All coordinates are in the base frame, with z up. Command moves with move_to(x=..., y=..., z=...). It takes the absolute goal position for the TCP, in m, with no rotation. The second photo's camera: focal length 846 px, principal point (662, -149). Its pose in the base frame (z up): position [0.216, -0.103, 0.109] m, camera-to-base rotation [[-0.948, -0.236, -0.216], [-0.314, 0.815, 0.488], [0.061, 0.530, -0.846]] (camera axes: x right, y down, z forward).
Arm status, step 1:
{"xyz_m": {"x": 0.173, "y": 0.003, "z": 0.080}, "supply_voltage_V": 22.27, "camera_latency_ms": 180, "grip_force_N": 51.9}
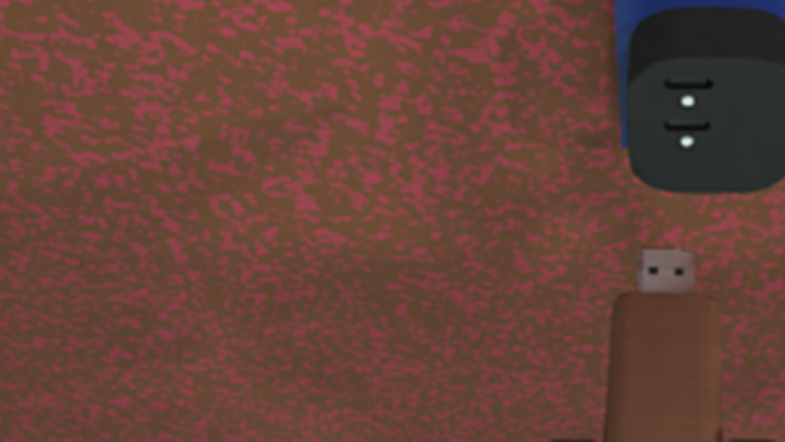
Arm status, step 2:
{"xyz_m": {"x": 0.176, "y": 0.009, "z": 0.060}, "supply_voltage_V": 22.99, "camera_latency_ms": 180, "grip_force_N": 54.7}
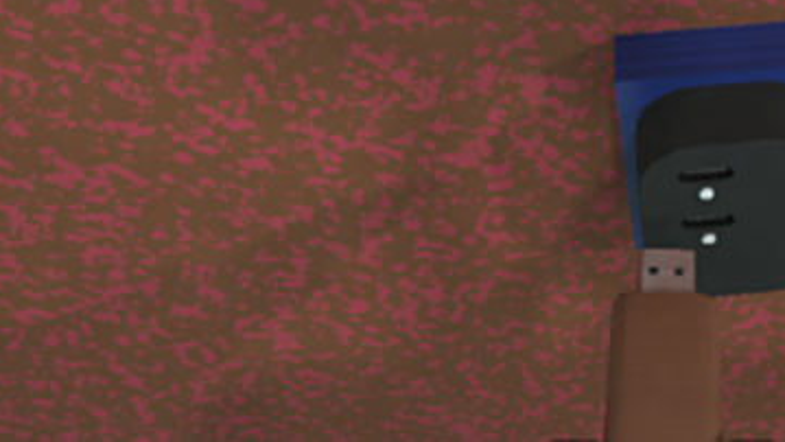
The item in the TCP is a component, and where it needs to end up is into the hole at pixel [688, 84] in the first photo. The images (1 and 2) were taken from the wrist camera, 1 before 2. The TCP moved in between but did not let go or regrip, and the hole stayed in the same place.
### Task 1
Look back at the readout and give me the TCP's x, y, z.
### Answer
{"x": 0.176, "y": 0.009, "z": 0.060}
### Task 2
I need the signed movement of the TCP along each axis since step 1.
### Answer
{"x": 0.003, "y": 0.006, "z": -0.020}
